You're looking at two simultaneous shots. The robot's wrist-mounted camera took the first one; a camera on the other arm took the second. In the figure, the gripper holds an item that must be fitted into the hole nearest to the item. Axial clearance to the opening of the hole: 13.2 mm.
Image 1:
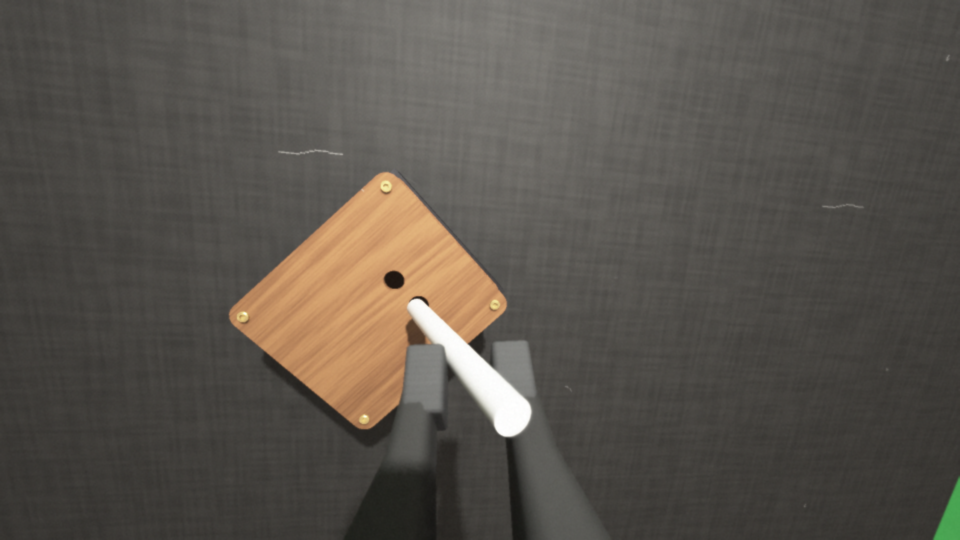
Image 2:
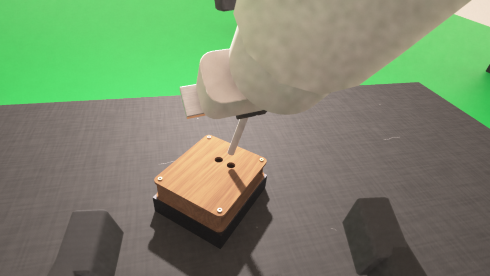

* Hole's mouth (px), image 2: (230, 165)
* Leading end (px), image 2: (230, 153)

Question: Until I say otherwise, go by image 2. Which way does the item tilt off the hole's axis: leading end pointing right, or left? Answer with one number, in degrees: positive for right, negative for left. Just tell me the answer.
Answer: -15
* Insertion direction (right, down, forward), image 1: [-0.12, -0.20, 0.97]
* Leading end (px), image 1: (416, 308)
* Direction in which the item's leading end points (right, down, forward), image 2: [-0.33, 0.82, 0.46]
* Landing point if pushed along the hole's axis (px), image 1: (418, 298)

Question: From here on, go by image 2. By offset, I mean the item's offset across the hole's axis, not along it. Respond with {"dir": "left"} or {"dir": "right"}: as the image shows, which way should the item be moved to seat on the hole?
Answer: {"dir": "right"}

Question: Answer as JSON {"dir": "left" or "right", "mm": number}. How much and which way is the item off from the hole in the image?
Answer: {"dir": "left", "mm": 1}

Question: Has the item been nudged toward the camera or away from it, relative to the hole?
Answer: Away from it

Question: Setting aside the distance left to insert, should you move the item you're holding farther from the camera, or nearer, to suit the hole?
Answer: Nearer

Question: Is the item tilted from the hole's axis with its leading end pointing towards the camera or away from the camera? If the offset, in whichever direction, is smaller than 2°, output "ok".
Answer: Towards
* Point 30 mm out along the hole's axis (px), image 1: (413, 332)
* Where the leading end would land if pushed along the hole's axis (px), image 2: (230, 163)
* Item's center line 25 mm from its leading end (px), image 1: (433, 327)
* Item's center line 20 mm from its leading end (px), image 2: (237, 136)
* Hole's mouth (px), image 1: (418, 305)
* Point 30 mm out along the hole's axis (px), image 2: (232, 141)

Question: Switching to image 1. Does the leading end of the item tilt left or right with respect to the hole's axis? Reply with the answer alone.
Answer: Left
